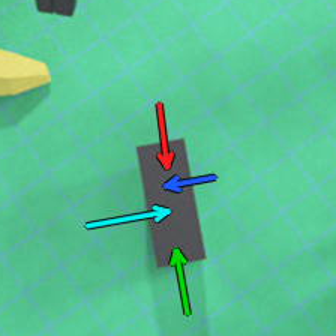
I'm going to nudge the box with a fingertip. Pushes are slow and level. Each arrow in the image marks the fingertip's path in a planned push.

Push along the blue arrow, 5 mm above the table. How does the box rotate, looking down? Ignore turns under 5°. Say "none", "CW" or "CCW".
CCW
